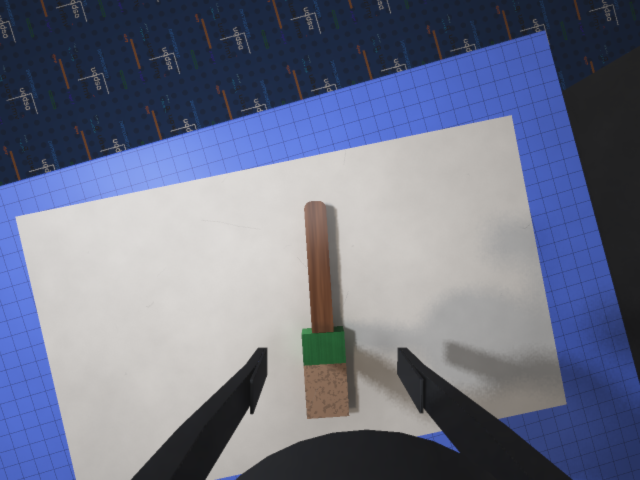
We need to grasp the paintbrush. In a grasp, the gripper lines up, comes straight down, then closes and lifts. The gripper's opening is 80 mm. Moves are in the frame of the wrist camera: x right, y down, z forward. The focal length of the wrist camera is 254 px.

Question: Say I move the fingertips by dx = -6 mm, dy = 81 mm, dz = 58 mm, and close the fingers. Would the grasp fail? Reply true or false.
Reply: true
